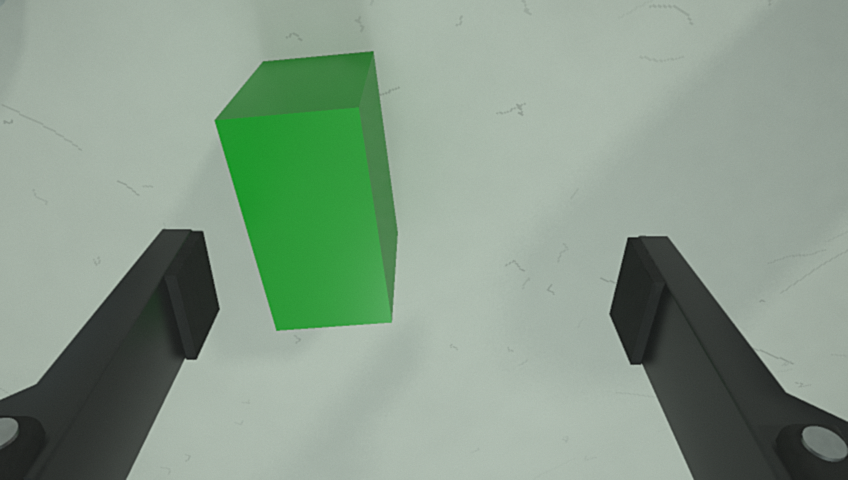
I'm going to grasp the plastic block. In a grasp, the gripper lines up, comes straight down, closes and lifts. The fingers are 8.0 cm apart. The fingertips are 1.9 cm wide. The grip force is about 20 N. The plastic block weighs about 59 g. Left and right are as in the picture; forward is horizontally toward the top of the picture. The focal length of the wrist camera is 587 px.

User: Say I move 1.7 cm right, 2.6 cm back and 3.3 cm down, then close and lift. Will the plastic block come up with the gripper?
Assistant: No.
